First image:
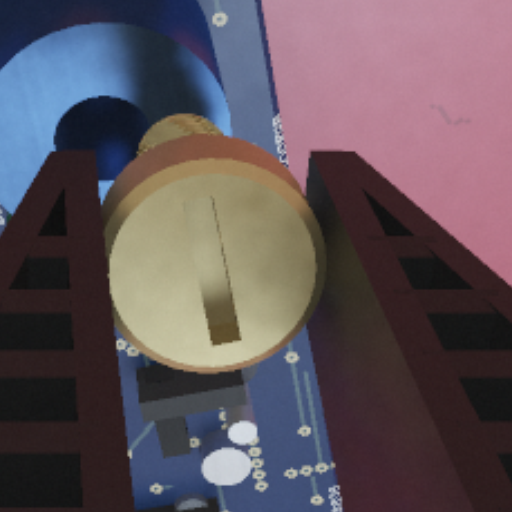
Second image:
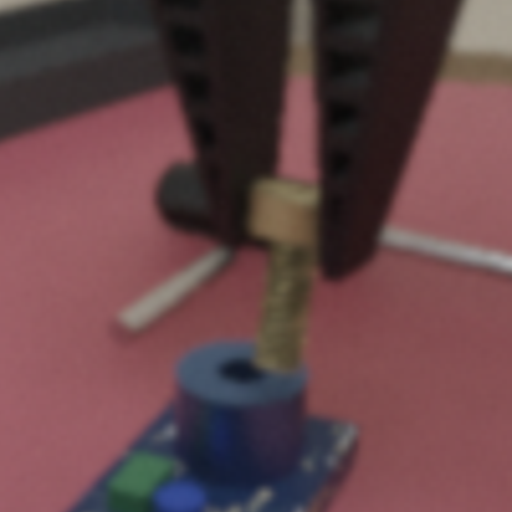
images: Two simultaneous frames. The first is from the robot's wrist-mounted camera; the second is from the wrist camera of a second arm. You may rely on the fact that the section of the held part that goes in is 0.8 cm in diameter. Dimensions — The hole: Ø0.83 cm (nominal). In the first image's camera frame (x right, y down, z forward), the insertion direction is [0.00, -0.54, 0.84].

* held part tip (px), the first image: [183, 157]
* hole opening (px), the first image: [102, 139]
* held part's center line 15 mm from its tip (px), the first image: [197, 213]
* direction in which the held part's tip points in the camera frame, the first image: [0.03, -0.32, 0.95]
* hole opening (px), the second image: [242, 370]
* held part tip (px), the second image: [276, 365]
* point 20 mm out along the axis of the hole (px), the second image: [245, 255]
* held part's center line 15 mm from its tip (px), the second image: [291, 272]
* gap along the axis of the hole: 3.1 mm
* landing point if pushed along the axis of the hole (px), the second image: [275, 382]
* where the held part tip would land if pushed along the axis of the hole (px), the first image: [179, 139]

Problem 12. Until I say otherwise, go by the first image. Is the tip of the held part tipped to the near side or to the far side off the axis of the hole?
far side

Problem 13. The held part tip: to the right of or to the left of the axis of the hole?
right

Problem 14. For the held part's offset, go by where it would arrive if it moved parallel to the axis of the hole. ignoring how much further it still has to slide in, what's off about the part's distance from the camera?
it's too far
